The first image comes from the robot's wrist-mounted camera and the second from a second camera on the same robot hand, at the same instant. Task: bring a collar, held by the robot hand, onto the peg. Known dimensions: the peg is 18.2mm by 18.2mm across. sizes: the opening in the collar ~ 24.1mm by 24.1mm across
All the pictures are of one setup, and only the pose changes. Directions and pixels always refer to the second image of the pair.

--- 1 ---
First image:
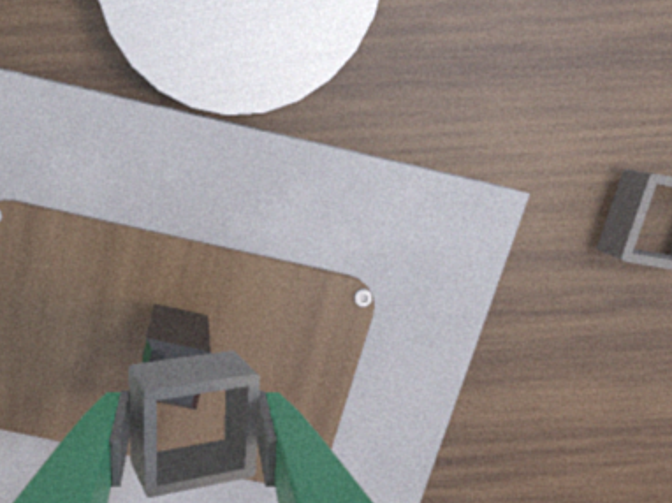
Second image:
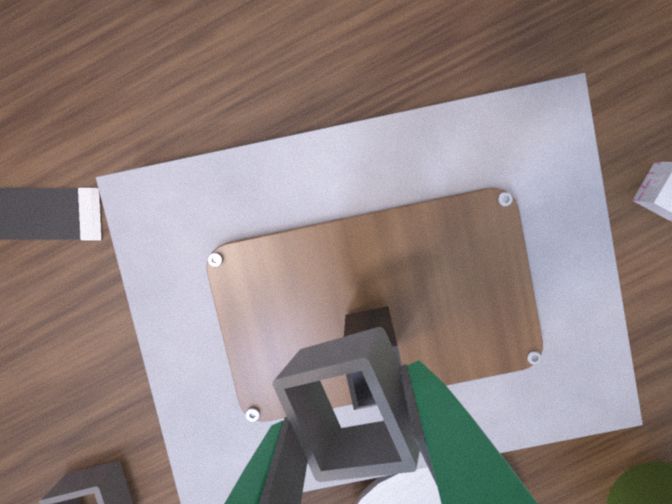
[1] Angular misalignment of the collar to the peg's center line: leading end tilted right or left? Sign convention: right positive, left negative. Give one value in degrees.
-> 19.1
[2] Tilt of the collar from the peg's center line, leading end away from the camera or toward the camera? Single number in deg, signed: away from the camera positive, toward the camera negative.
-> -4.0
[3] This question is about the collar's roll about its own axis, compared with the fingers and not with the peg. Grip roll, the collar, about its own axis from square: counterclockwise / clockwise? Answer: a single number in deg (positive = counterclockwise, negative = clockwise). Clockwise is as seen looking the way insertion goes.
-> -0.6
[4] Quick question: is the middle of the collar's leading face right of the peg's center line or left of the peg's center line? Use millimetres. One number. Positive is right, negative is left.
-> -5.2
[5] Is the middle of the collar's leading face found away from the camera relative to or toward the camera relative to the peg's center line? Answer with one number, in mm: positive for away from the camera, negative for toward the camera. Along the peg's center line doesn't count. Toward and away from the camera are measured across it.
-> -4.0
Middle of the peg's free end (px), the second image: (375, 381)
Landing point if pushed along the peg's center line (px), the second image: (358, 370)
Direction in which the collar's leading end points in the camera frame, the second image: [0.32, -0.15, 0.93]

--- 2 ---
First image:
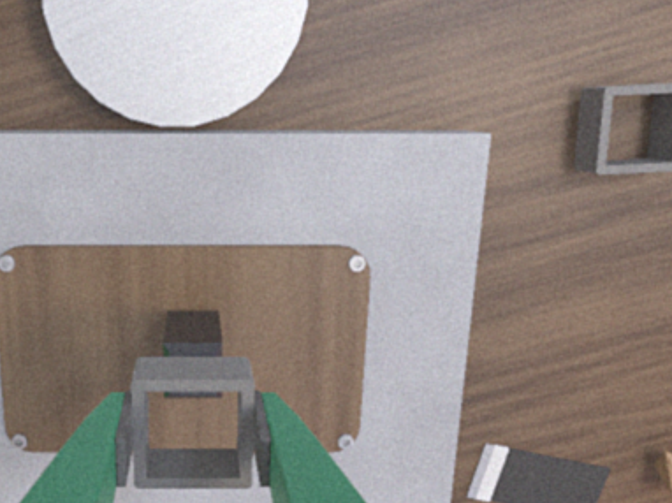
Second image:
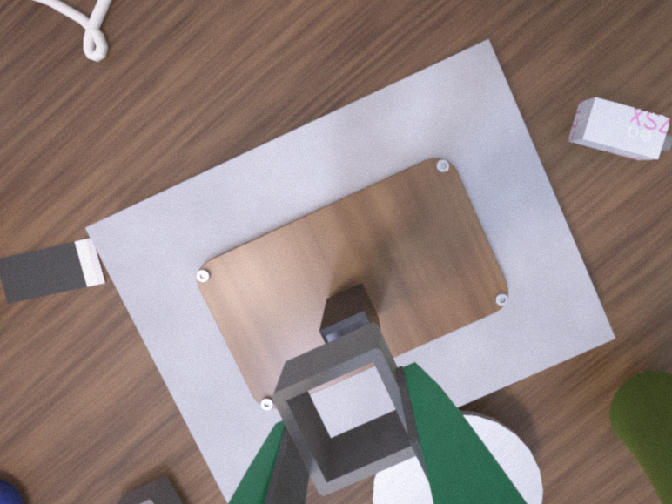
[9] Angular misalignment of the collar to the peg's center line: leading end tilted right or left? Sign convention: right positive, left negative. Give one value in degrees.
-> 0.0
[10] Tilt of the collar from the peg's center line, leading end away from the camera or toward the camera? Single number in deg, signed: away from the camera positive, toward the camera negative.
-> 0.0
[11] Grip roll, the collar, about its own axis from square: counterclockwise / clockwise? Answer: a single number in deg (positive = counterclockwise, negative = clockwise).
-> 0.0
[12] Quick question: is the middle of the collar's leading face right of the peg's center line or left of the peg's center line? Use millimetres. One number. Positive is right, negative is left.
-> 0.0
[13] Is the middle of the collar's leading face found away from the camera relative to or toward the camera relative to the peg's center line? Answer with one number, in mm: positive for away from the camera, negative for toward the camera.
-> 0.0
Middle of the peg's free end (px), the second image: (351, 345)
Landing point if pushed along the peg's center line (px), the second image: (351, 345)
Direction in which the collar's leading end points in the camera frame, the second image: [0.00, -0.07, 1.00]
